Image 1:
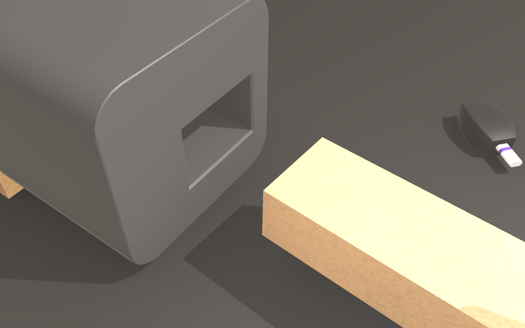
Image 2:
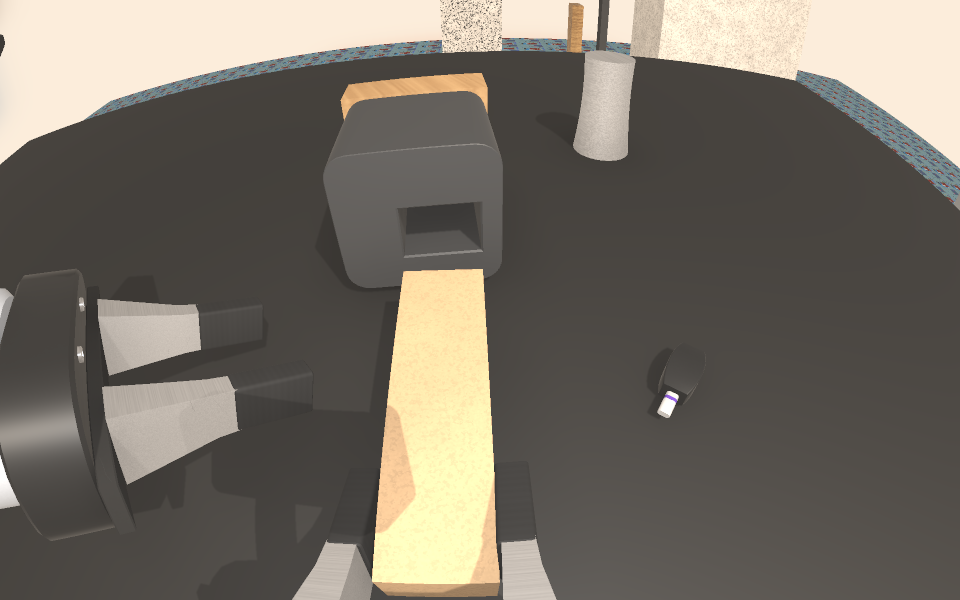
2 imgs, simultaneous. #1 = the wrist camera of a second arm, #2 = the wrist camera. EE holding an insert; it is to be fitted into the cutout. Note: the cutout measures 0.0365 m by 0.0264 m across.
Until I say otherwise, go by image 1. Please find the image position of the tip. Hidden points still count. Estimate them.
[292, 185]
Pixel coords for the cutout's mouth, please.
[221, 130]
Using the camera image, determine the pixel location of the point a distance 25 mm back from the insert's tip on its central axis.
[355, 222]
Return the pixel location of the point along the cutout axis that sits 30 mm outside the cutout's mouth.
[294, 166]
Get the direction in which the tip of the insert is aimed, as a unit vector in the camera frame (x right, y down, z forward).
[-0.78, -0.45, 0.44]
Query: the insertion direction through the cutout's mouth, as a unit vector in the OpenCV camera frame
[-0.82, -0.41, 0.40]
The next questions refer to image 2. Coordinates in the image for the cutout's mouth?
[441, 230]
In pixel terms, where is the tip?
[444, 290]
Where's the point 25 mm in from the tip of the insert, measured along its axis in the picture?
[443, 335]
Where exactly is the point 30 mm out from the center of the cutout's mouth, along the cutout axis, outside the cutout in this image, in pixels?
[443, 273]
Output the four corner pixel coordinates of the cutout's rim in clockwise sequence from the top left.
[397, 209], [480, 203], [481, 250], [404, 256]
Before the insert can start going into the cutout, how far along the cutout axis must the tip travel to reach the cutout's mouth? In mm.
30 mm
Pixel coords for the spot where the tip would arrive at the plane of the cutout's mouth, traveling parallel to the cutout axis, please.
[442, 246]
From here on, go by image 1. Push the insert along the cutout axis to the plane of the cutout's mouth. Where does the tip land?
[222, 149]
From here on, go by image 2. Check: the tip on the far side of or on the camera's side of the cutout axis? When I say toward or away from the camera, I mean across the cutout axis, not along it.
Far side
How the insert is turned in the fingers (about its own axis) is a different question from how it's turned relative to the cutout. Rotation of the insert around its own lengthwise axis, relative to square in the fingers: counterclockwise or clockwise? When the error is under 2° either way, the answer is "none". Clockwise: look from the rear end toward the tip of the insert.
Clockwise
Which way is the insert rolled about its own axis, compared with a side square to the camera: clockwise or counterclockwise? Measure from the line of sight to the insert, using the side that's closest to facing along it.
Counterclockwise
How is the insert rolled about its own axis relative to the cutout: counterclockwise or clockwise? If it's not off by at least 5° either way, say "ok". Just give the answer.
ok
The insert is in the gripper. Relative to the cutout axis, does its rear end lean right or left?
Left
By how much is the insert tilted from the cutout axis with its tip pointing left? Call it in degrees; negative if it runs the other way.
-3.7
